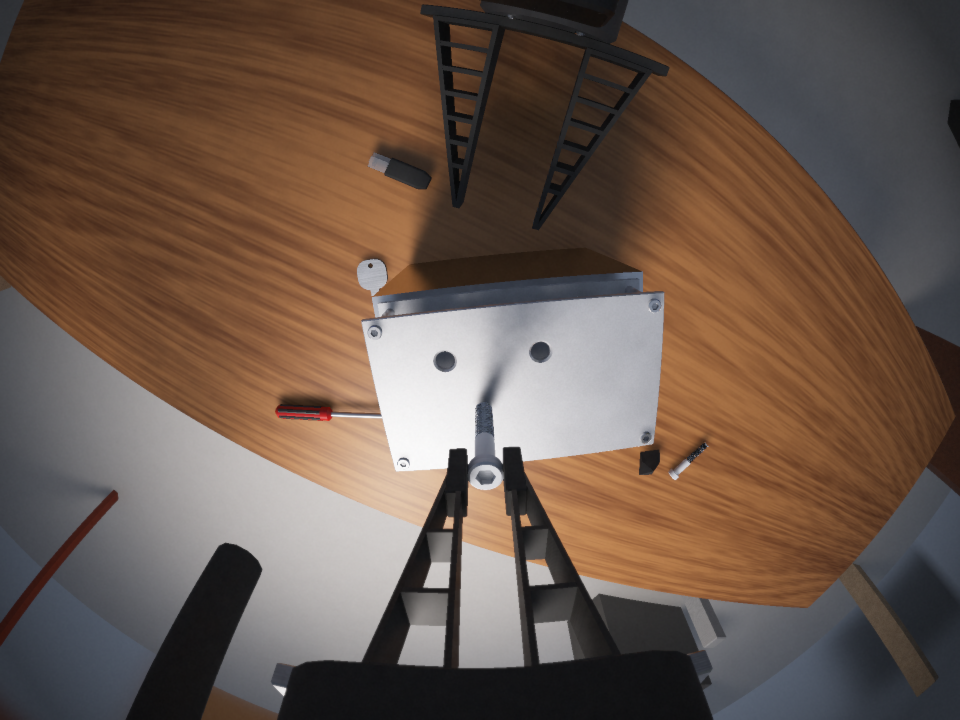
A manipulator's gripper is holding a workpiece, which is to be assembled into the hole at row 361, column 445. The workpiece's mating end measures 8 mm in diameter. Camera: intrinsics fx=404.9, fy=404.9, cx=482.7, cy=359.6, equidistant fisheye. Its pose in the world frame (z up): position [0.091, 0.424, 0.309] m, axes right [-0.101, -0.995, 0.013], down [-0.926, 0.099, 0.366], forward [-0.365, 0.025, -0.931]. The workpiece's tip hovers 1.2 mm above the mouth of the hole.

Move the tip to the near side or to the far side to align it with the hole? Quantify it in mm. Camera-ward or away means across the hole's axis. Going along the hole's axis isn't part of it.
Near side, 21.3 mm

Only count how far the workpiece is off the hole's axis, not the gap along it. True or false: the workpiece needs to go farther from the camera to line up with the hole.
False

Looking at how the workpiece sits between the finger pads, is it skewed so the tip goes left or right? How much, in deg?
0.0°

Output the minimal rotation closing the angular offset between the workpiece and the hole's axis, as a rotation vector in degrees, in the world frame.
[0, 0, 0]

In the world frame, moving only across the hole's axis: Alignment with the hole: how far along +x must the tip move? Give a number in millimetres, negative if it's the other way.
24.3

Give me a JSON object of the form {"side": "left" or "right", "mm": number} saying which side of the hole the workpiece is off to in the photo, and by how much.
{"side": "right", "mm": 18.2}

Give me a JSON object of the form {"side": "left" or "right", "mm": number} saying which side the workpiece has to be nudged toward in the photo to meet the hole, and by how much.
{"side": "left", "mm": 18.2}

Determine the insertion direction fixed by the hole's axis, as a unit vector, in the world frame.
[0.00, 0.00, -1.00]

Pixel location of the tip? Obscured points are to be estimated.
x=483, y=409

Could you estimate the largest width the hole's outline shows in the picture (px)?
20 px

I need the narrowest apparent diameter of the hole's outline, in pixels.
18 px

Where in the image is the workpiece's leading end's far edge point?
x=482, y=417

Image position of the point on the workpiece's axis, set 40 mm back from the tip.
x=485, y=462

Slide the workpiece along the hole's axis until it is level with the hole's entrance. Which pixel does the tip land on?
x=483, y=408

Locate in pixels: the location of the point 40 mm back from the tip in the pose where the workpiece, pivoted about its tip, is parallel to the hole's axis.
x=485, y=462

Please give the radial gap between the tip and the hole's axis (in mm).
28.0 mm
